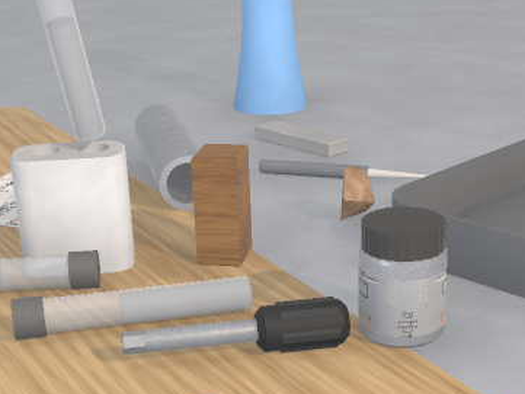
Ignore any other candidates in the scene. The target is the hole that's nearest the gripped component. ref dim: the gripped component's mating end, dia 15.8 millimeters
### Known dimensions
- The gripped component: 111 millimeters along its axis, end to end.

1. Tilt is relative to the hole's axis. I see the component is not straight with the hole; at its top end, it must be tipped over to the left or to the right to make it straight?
It must be tipped to the right.
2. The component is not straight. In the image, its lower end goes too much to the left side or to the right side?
right
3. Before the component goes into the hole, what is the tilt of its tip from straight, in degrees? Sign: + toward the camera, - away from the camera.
-11°
